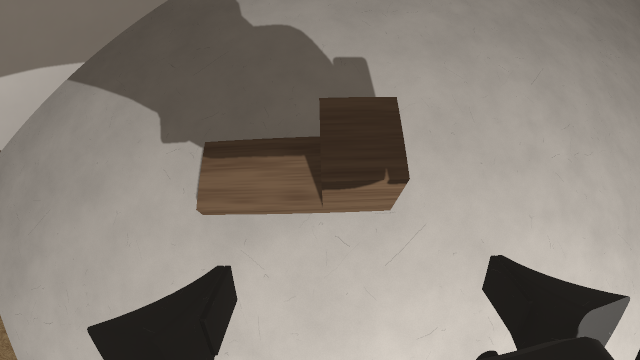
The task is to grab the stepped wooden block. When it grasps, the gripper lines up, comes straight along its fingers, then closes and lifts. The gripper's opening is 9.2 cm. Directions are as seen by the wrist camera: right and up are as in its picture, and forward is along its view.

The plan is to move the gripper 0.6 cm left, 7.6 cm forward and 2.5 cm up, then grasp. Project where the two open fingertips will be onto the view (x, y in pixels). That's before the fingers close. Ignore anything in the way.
[257, 199] and [415, 196]

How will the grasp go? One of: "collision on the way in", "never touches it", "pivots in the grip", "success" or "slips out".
never touches it

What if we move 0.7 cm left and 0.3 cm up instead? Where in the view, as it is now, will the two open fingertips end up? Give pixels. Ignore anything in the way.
[216, 272] and [471, 265]

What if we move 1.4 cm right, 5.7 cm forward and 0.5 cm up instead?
[288, 240] and [458, 233]

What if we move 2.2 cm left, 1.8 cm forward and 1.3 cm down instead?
[199, 293] and [416, 293]

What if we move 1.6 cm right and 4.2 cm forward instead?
[289, 256] and [472, 247]
